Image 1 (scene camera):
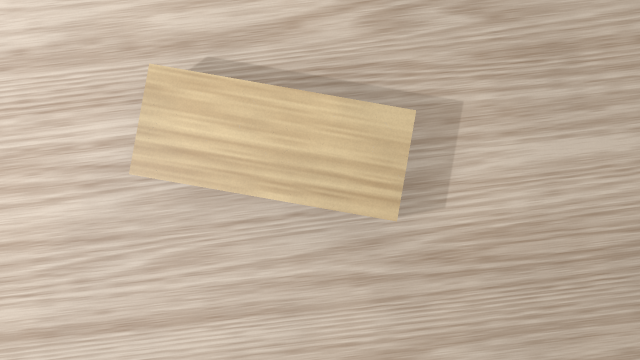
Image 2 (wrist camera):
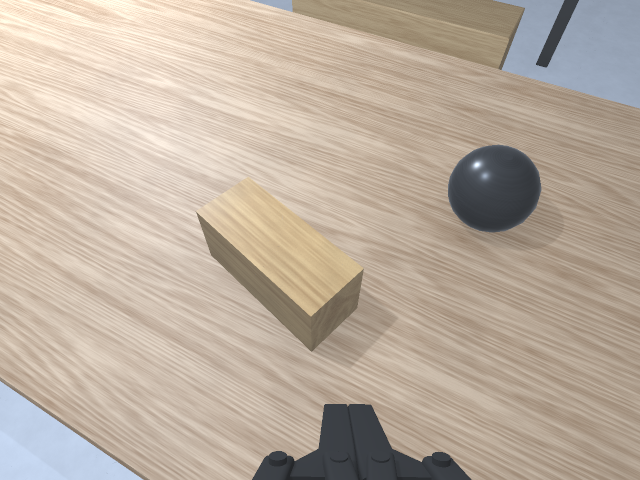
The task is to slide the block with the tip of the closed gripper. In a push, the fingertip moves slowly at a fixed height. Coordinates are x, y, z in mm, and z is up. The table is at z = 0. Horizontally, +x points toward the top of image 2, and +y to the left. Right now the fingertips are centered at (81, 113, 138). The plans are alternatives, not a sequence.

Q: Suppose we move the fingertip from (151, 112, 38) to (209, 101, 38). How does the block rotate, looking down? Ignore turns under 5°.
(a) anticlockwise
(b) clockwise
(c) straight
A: a

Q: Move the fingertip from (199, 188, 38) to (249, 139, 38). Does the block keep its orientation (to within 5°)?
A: No.

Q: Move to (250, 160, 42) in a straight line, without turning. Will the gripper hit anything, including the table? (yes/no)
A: yes

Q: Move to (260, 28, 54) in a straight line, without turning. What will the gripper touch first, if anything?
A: Nothing

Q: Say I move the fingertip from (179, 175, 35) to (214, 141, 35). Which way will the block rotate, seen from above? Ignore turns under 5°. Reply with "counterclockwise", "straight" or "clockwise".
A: counterclockwise

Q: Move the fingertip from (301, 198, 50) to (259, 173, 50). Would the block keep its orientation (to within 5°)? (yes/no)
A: yes

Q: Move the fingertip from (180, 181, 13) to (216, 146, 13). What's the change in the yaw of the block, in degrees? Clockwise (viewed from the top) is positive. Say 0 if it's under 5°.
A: -24

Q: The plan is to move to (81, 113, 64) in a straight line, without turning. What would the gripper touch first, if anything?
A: Nothing

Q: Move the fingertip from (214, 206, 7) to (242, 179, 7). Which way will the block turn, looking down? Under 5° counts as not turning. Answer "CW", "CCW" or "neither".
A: CW

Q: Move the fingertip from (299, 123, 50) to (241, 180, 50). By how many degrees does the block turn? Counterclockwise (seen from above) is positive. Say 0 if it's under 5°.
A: 39
